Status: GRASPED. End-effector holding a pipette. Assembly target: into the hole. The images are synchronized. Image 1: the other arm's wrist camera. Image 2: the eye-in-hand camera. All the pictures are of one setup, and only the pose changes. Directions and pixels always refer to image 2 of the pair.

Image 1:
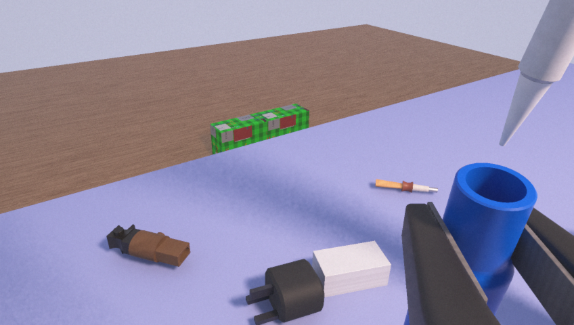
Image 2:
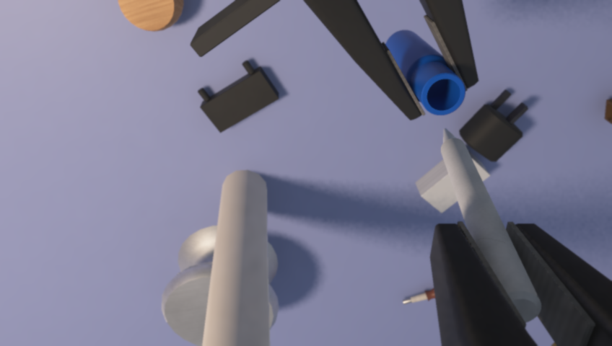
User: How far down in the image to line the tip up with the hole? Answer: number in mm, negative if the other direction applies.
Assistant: -12.8
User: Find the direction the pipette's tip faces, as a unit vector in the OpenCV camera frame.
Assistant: [0.13, -0.44, 0.89]

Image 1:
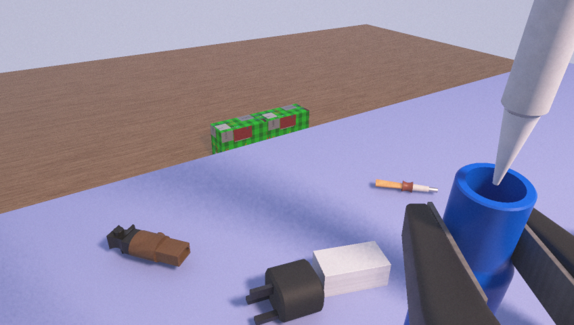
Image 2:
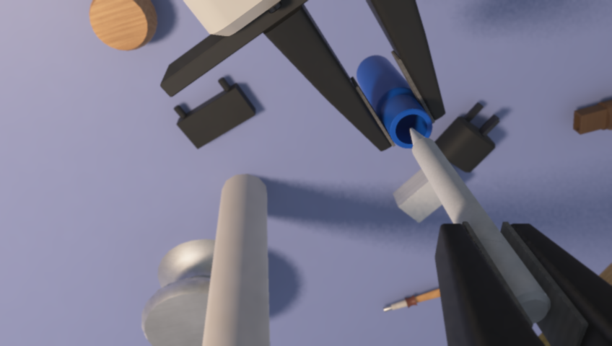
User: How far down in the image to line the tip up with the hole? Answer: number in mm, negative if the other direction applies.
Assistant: 0.0
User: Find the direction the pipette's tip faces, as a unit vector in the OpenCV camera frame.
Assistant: [-0.02, -0.44, 0.90]
